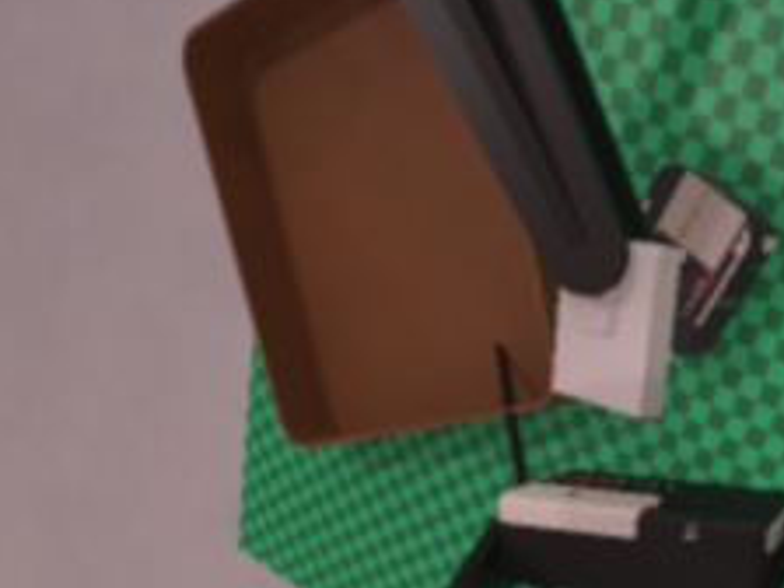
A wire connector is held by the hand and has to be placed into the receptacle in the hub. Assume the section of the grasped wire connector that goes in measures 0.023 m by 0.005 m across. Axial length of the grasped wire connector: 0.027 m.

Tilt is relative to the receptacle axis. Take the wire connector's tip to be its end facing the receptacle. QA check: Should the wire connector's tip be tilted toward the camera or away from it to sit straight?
The tip should be tilted 4° toward the camera.

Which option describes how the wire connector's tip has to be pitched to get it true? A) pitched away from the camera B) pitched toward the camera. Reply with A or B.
B

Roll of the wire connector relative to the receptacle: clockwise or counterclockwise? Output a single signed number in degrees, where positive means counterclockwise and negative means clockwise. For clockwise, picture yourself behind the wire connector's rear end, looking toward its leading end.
-26

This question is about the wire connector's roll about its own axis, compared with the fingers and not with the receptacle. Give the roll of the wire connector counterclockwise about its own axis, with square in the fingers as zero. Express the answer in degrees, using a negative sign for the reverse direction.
-26

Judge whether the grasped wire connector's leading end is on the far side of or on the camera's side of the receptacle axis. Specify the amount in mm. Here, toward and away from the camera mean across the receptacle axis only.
Hard to tell from this view: probably between 6.0 mm to the camera's side and 6.0 mm to the far side. I'd look again from closer, or from another side.

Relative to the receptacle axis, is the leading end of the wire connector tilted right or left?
Left

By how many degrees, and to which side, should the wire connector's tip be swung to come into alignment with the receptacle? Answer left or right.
5 degrees, right

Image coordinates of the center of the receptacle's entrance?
(629, 499)

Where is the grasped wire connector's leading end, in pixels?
(604, 403)

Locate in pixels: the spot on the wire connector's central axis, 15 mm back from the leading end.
(613, 314)

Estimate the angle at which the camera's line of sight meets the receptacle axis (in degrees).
77°

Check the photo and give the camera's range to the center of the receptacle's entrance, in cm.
13.8 cm

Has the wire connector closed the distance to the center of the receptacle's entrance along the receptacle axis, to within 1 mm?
No

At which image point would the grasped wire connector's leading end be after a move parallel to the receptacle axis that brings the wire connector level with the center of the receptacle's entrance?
(603, 496)

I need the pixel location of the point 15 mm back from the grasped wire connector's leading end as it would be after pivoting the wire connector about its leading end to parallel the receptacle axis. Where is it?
(605, 313)

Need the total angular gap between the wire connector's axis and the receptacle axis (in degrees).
6°
